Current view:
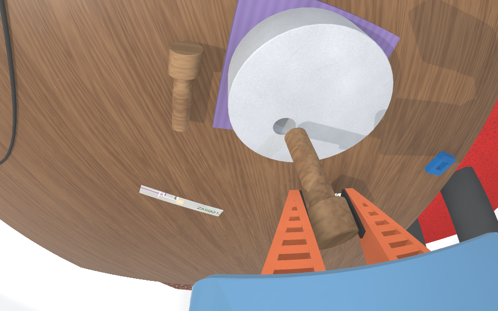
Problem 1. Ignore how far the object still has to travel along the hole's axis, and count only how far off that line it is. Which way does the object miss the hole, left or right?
right

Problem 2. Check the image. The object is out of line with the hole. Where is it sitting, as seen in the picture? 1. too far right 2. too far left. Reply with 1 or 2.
1

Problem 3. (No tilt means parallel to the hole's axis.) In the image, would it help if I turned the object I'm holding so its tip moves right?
Yes

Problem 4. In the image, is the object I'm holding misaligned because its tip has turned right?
No
